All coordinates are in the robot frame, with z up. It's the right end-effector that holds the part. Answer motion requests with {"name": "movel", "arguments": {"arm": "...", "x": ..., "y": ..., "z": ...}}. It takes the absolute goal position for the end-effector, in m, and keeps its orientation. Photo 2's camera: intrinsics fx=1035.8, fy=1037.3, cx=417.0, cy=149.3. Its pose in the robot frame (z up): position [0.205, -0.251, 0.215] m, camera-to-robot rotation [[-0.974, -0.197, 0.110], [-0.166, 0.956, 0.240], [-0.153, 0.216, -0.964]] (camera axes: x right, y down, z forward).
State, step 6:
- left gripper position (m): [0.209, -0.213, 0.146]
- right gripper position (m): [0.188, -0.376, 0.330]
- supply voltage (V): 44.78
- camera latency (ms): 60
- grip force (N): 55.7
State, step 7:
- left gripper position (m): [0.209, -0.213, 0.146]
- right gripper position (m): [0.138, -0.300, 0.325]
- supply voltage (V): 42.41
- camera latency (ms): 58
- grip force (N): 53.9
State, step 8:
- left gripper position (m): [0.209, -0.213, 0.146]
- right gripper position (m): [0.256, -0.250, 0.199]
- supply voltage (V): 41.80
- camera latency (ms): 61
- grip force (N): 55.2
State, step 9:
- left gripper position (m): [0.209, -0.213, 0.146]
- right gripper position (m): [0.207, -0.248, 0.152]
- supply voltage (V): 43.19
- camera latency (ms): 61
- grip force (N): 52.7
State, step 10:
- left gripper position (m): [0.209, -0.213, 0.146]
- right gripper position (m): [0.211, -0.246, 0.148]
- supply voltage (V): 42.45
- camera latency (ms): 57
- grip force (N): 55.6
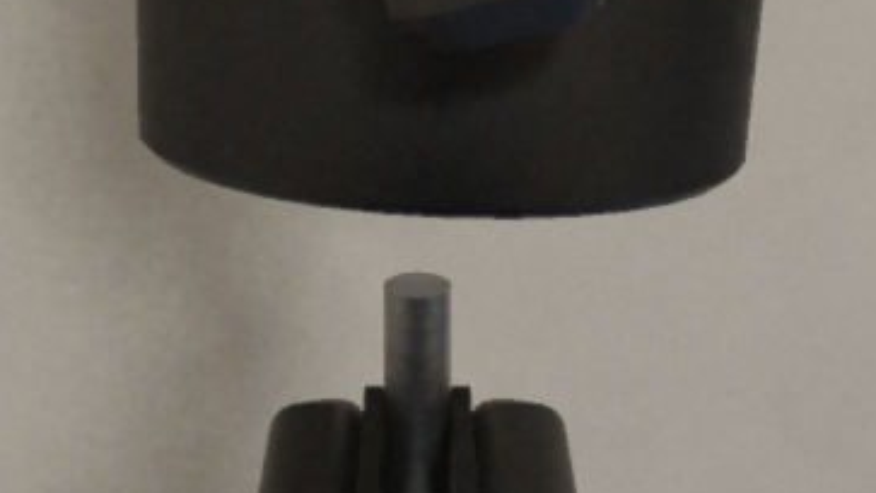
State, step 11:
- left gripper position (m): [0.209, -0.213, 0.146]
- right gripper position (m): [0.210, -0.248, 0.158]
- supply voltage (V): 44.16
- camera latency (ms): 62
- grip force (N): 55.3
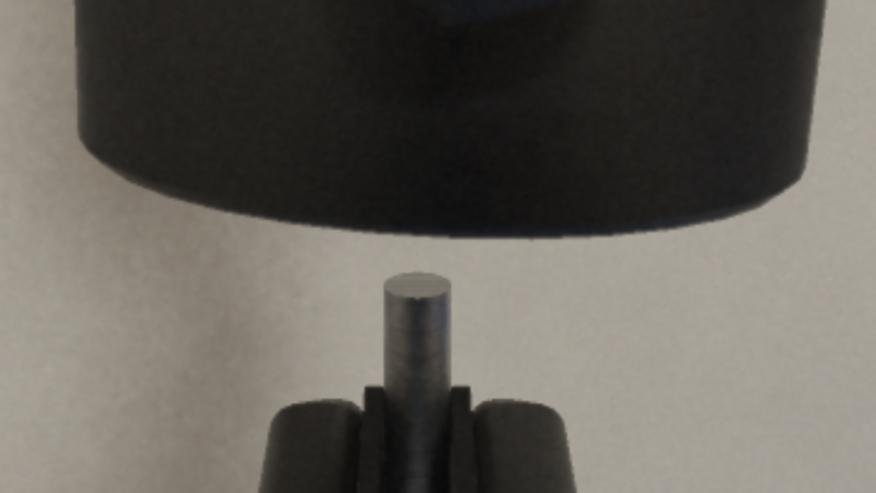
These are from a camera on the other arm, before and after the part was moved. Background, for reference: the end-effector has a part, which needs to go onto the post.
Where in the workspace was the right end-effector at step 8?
[0.256, -0.250, 0.199]

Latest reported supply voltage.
44.16 V

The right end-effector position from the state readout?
[0.210, -0.248, 0.158]
